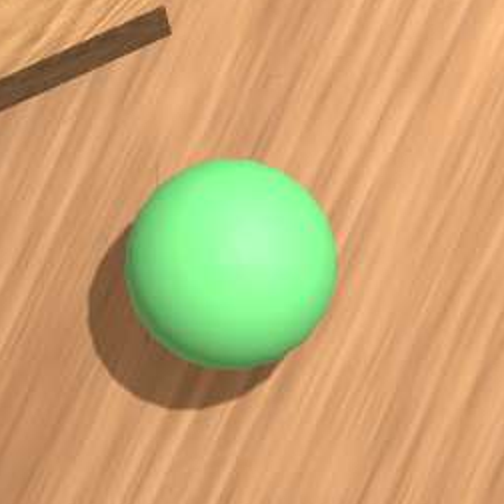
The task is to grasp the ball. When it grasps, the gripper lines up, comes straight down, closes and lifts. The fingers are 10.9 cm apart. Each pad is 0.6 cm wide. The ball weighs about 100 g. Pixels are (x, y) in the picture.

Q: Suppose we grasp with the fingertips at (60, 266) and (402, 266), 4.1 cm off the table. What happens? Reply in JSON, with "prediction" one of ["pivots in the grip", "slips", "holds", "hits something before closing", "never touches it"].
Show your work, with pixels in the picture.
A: Way in: clear.
The fingers overlap it by 2.7 cm from their tips.
Width at the pads: 6.5 cm
Once gripped, the pads press on it about 10° from head-on.
Weight: about 100 g
Center of mass: (231, 264), 0.2 cm horizontally from the middle of where it's gripped
The pads can hold that.
Answer: {"prediction": "holds"}
